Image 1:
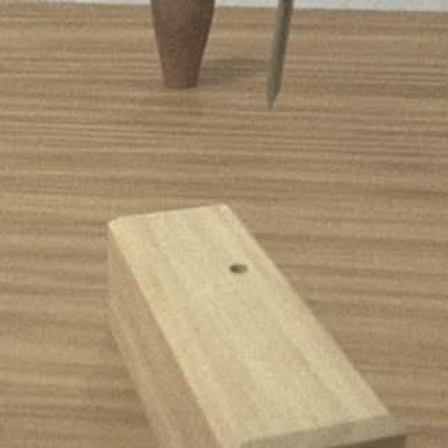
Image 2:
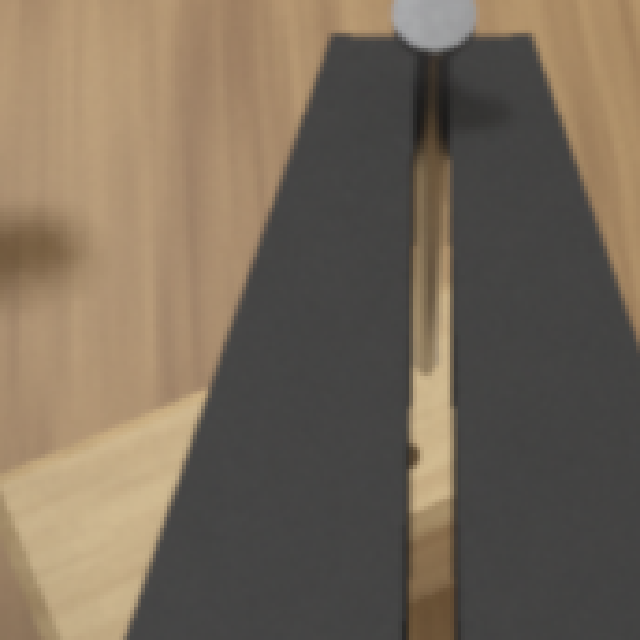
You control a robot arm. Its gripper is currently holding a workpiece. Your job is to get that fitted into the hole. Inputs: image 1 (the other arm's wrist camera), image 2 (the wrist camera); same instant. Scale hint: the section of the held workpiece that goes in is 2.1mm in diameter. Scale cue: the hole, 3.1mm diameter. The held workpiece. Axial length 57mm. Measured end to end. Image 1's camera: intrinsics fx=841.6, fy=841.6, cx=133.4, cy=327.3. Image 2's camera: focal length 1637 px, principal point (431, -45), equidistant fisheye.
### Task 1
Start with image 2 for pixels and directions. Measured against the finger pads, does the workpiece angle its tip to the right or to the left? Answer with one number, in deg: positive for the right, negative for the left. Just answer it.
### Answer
-1
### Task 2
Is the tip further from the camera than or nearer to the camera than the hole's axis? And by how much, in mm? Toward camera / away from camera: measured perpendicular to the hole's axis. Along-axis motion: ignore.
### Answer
2 mm nearer
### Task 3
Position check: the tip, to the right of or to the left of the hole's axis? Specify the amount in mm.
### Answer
2 mm right
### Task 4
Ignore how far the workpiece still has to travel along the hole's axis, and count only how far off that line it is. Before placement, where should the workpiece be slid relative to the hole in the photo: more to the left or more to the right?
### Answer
It should be slid more to the left.
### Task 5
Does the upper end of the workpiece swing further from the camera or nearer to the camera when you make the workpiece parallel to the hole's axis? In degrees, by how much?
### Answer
3 degrees further
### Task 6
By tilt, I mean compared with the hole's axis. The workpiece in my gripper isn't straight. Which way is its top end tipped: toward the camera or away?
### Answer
Toward the camera.
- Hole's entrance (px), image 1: (239, 268)
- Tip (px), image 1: (269, 109)
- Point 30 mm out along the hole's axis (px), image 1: (254, 86)
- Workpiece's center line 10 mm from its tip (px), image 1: (280, 40)
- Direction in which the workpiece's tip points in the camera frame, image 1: [-0.06, 0.82, 0.58]
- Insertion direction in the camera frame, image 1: [0.00, 0.82, 0.58]
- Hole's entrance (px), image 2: (405, 455)
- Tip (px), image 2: (425, 375)
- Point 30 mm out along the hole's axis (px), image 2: (400, 330)
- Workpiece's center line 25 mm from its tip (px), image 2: (428, 254)
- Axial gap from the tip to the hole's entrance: 26 mm
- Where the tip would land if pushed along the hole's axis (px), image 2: (426, 477)
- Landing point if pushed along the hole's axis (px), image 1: (254, 263)
